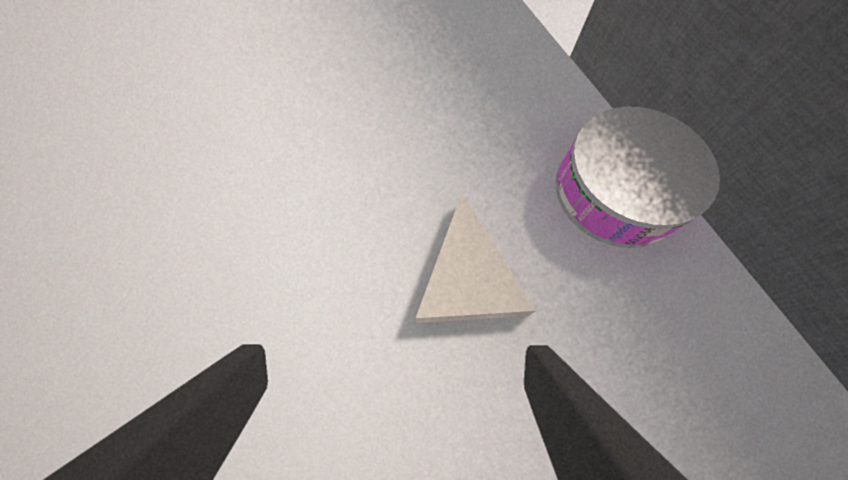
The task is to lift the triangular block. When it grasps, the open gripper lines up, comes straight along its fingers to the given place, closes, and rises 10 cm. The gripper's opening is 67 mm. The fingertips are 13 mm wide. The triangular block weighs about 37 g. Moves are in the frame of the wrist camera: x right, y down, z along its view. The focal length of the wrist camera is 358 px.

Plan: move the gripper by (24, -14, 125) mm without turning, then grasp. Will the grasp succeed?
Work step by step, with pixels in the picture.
Open fingertips: (395, 271) and (505, 271)
Their height above the table: 8 mm
Way in: a finger hits the triangular block at (512, 289).
Answer: No

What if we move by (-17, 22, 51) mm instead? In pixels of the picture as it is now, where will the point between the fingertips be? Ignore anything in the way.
(362, 376)

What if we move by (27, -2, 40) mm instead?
(477, 322)

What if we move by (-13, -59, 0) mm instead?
(346, 138)

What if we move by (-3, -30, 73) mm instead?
(402, 246)

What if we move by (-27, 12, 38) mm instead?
(328, 362)

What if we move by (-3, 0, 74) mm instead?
(402, 310)

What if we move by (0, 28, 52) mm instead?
(405, 390)

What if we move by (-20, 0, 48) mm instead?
(353, 323)
